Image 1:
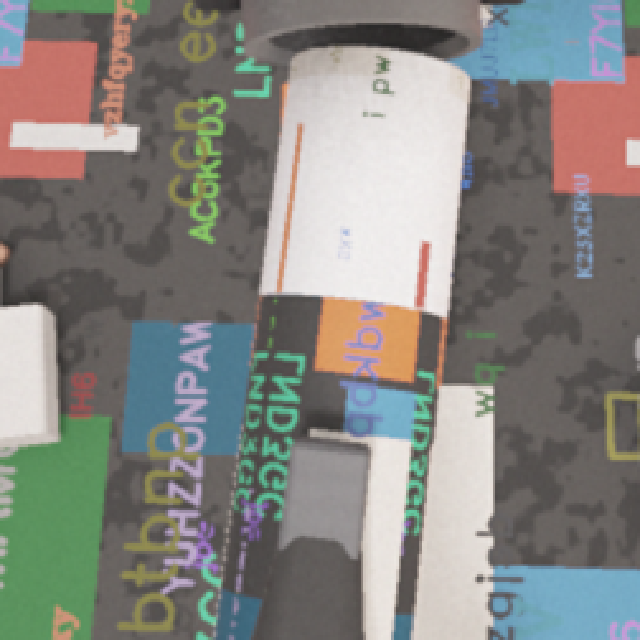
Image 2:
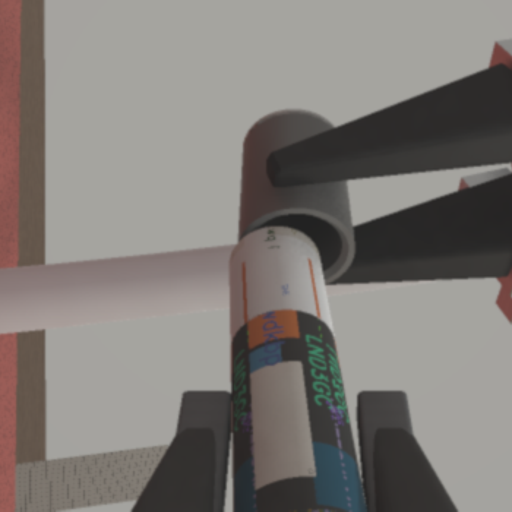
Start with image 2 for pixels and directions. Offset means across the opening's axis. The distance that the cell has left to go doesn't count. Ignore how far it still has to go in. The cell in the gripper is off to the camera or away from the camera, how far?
Away from the camera, 2 mm.

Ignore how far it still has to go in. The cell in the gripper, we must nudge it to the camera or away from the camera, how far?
To the camera, 2 mm.

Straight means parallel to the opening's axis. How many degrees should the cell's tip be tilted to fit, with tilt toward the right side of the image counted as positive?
4°

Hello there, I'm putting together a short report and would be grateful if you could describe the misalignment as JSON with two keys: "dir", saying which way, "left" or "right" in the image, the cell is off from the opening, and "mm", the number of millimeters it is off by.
{"dir": "left", "mm": 5}

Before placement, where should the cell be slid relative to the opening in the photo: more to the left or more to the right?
It should be slid more to the right.

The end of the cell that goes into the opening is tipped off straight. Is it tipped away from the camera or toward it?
away

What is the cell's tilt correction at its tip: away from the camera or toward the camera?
The tip needs 9° toward the camera.
